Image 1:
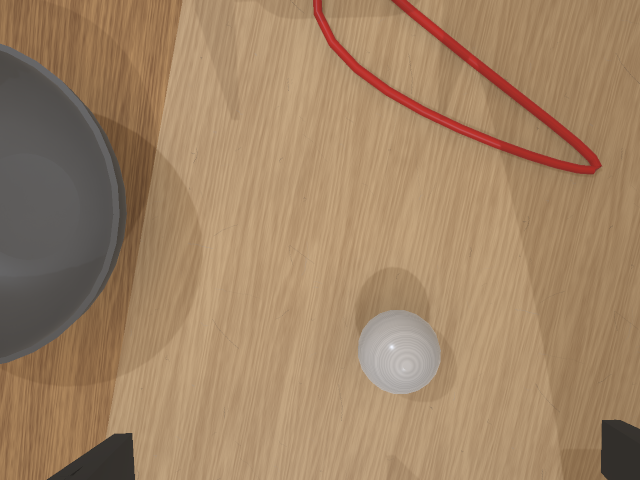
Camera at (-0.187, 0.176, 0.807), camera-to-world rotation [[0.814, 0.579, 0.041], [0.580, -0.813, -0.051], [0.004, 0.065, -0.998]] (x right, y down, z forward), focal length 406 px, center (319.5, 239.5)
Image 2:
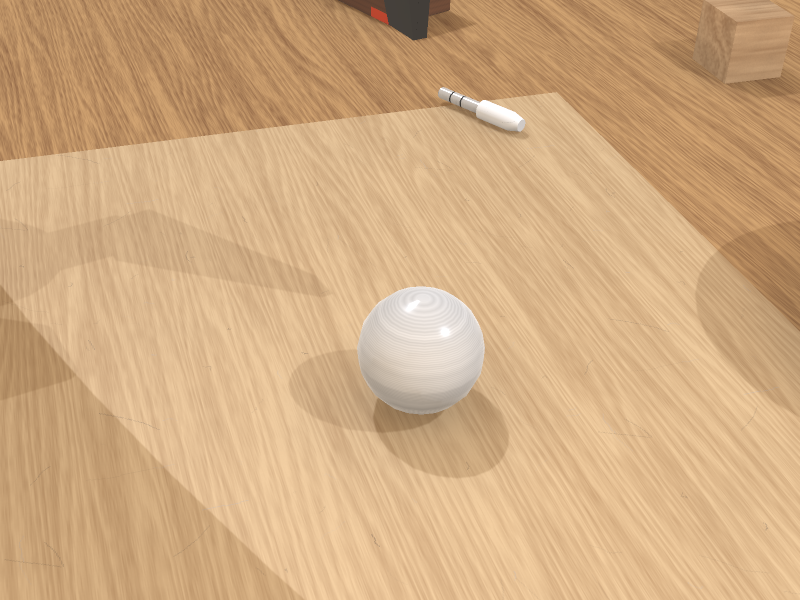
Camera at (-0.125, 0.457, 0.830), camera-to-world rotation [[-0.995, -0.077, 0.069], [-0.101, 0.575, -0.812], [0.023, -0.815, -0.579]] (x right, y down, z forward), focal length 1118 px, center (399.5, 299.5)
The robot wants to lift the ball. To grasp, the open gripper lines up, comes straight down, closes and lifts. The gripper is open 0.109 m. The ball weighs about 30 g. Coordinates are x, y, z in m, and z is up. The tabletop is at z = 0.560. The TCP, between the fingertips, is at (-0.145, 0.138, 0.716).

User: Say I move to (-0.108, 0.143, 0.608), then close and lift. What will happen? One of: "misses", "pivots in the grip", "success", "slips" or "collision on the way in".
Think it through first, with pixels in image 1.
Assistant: Open fingertips: (299, 363) and (516, 357)
Their height above the table: 0.048 m
Way in: clear.
Between the pads: nothing. They close 0.002 m short of it.
Answer: misses

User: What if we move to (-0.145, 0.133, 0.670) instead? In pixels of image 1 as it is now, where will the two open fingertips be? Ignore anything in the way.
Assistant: (186, 389) and (501, 380)

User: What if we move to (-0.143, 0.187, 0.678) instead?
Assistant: (280, 271) and (622, 262)
